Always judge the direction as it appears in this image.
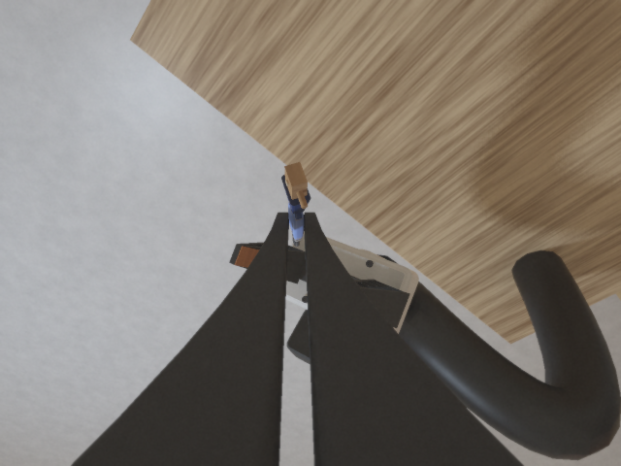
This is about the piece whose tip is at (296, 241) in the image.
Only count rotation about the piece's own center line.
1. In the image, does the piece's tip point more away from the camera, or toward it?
Away

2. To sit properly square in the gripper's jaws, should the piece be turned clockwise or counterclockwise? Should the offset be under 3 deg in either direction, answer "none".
Clockwise

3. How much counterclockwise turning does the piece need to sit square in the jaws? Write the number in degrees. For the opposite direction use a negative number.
-18.2
